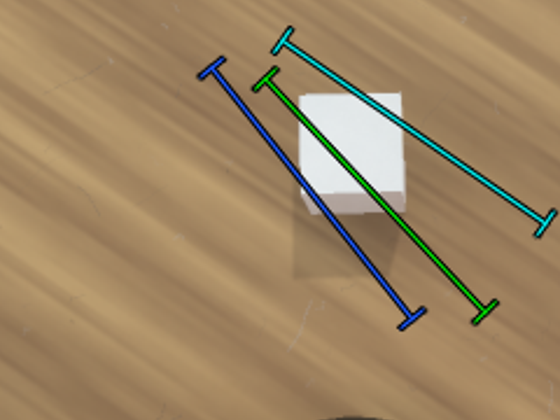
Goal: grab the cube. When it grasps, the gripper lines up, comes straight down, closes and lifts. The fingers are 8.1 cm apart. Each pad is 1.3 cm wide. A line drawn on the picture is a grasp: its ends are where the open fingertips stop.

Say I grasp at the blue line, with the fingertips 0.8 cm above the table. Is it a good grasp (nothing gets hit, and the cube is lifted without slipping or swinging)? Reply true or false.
false
